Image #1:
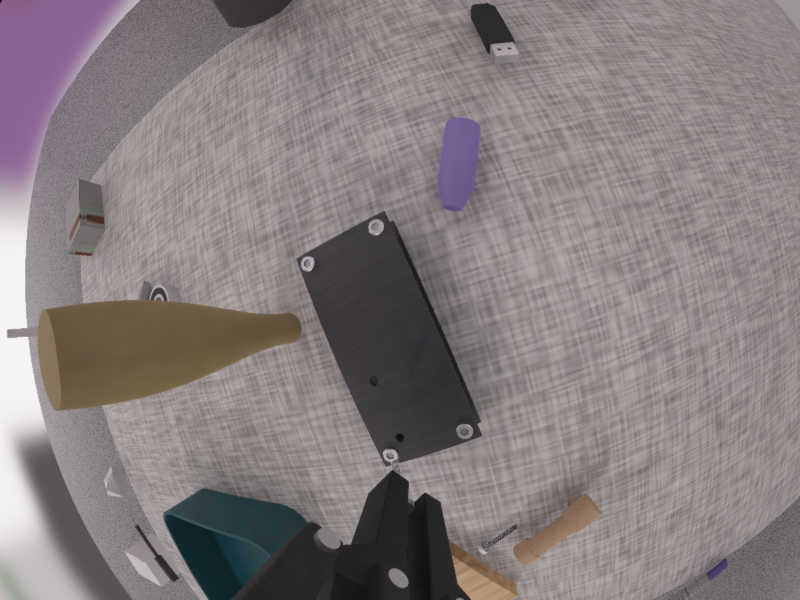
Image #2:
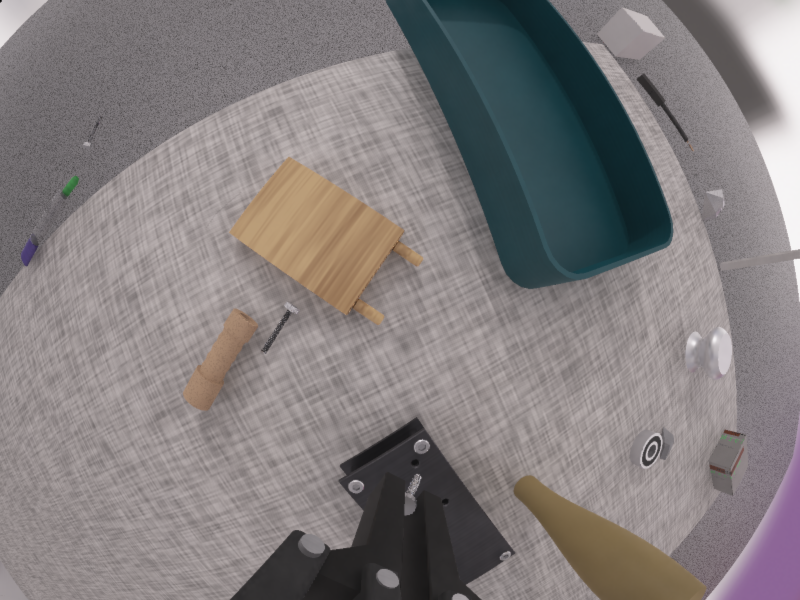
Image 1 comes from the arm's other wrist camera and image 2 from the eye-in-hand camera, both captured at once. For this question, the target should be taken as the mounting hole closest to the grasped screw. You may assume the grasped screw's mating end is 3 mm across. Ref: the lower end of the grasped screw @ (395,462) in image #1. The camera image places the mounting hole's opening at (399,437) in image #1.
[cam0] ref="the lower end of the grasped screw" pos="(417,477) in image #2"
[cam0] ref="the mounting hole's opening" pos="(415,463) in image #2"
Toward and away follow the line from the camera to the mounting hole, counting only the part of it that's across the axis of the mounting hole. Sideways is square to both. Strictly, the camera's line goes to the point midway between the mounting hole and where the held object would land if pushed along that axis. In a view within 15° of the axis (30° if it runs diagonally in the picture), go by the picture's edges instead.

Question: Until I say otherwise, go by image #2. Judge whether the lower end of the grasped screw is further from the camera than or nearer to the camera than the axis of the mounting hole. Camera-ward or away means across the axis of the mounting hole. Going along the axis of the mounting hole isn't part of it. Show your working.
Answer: Image #2: tip at (417,477), mounting hole at (415,463)
Image #1: tip at (395,462), mounting hole at (399,437)
Let g be the gap along the axis, d the offset away from image #2's camera, and s the offset to the right in image #2
s ≈ -1.5 mm
In image #2 it looks 5.3 mm out along the axis: 0.46 g + 0.89 d + 0.01 s = 5.3
In image #1 it looks 9.2 mm out along the axis: 0.46 g - 0.69 d + 0.55 s = 9.2
Solving: g = 17.3 mm, d = -3.0 mm
Final answer: nearer

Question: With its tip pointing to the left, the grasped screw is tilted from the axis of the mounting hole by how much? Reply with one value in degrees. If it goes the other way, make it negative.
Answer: -16

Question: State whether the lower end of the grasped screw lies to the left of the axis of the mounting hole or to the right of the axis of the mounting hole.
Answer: left

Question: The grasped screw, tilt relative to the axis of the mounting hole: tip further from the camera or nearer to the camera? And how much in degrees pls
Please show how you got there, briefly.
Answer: Tip at (417,477)
20 mm back along its center line: (407,498)
If it were straight, that would be at (429,504)
The difference has a component of 11.0 px nearer to the camera
At about 2.45 px/mm, that's 11.0 / 2.45 = 4.5 mm
Its tail end leans asin(4.5 / 20) = 13° that way, so its tip points further from the camera
Final answer: 13 deg further
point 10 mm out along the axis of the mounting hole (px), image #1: (393,447)
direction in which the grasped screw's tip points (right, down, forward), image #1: [-0.13, -0.18, 0.97]
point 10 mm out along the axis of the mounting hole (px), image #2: (420,473)
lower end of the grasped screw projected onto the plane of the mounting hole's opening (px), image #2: (409,459)
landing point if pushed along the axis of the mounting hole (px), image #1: (404,443)
